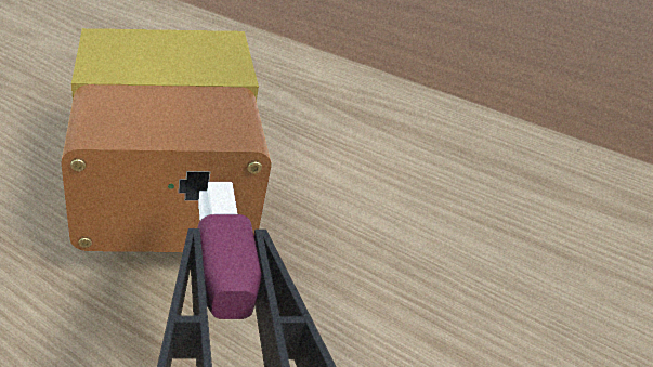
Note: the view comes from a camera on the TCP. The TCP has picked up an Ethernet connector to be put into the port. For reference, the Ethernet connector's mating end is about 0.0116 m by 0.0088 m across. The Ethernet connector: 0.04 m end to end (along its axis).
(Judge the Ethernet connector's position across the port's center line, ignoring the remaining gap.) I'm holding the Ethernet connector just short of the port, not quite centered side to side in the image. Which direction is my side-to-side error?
Rightward.
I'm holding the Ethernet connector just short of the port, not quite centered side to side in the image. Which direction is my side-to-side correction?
Leftward.
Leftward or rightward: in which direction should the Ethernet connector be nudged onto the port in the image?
Leftward
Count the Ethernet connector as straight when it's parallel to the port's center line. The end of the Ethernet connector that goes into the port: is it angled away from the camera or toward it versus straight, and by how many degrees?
Away from the camera, 2°
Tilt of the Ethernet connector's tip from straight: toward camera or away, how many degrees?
Away, 2°
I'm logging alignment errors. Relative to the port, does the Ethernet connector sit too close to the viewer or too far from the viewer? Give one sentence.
It sits too close to the viewer.
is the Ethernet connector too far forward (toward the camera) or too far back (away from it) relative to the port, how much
too far forward, 12 mm
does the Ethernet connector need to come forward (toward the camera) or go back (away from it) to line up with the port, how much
back, 12 mm
